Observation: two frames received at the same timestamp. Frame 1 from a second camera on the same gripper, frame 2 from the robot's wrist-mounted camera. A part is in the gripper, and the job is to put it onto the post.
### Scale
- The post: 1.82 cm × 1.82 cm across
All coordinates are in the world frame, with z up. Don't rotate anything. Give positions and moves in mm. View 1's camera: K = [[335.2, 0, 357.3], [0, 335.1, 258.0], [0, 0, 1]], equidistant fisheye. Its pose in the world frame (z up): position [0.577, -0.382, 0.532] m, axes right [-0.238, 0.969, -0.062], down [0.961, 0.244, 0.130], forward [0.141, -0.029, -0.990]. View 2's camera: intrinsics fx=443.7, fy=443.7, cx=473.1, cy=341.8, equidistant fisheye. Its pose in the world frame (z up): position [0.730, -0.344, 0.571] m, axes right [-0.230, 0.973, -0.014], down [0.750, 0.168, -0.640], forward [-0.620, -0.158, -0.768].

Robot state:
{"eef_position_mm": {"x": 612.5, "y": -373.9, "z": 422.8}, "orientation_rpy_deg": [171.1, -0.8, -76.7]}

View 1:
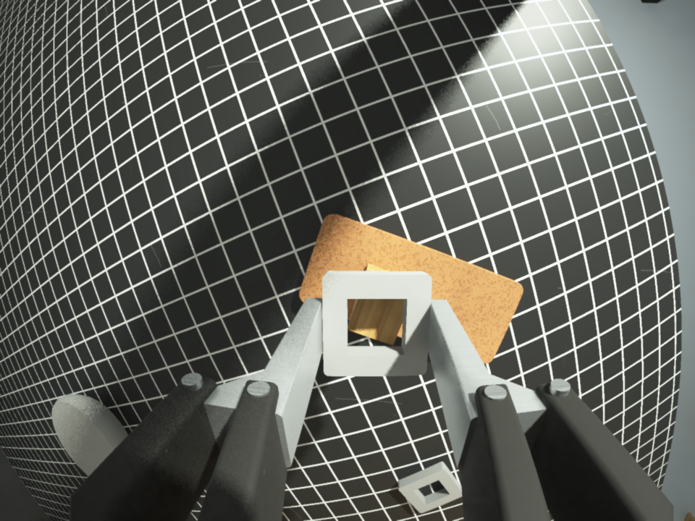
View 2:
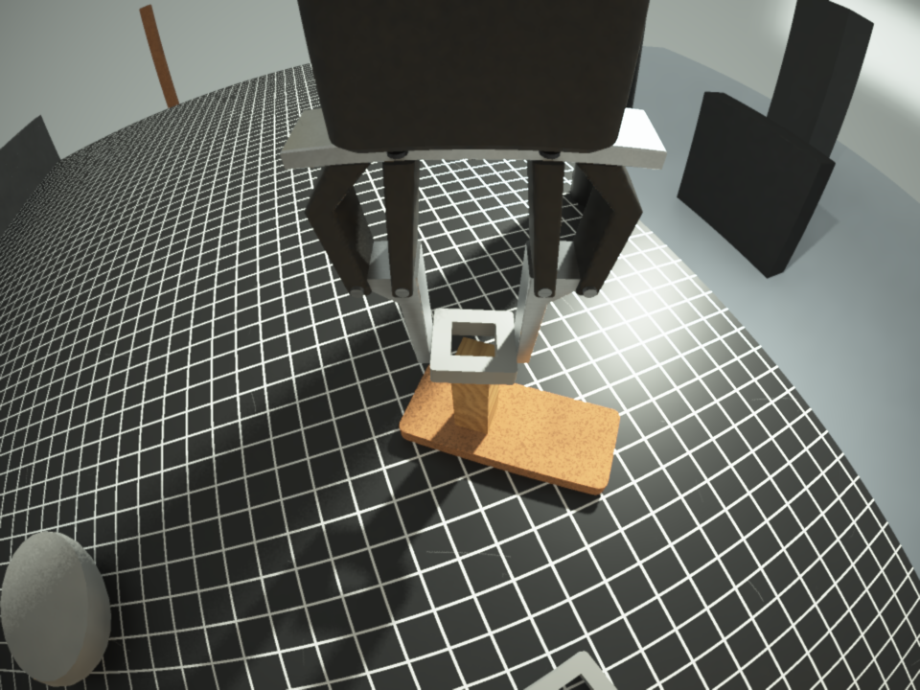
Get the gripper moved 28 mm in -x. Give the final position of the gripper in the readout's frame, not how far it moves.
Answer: {"x": 584.5, "y": -373.9, "z": 422.8}

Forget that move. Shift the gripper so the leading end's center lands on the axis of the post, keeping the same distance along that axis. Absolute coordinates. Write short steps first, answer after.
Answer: Now at {"x": 612.5, "y": -373.9, "z": 422.8}
Move by {"x": -0.8, "y": 1.1, "z": 0.0}
x: 612.5 - 0.8 = 611.7
y: -373.9 + 1.1 = -372.8
z: 422.8 + 0.0 = 422.8
=> {"x": 611.7, "y": -372.8, "z": 422.8}
